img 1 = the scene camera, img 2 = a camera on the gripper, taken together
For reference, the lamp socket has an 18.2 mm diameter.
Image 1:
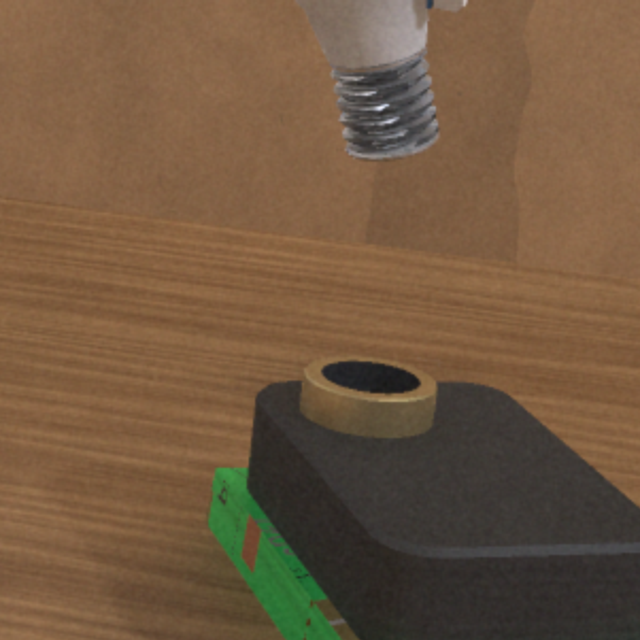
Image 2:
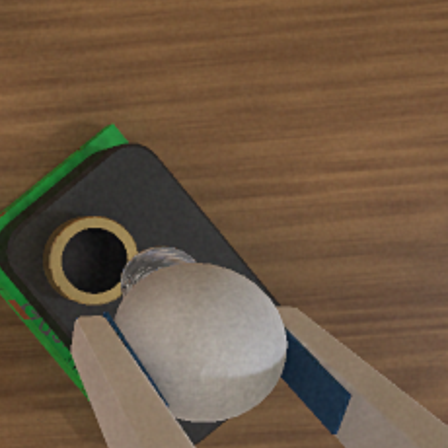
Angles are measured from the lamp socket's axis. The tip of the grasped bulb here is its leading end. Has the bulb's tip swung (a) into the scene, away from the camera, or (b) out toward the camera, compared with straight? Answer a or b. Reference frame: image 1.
a
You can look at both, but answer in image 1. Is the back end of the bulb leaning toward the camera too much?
Yes
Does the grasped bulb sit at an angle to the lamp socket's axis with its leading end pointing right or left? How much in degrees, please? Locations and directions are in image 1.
right, 16°
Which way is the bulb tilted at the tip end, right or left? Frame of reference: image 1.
Right
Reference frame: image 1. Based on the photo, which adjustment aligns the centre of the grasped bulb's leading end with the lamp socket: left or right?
right
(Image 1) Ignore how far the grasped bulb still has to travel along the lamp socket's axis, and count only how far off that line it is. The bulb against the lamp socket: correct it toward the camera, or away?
away
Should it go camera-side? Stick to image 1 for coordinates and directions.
No.
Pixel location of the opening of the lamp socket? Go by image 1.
(371, 377)
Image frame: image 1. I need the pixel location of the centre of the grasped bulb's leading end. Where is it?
(393, 144)
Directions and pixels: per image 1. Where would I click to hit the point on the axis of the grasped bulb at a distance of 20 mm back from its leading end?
(373, 32)
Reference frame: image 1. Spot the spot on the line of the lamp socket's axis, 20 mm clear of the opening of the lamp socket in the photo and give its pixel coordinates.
(384, 270)
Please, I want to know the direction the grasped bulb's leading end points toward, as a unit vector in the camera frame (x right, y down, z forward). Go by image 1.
[0.17, 0.85, 0.50]
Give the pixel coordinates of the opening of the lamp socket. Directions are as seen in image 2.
(94, 260)
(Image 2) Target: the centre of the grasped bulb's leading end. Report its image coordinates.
(159, 282)
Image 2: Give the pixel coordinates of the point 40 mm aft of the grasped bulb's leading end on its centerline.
(202, 353)
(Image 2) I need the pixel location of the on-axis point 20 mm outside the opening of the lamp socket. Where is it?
(122, 263)
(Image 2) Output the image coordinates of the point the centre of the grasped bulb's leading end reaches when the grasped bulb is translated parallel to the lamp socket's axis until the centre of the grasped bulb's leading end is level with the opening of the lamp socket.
(93, 271)
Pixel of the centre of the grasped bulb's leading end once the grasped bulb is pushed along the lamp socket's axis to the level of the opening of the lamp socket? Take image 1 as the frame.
(363, 380)
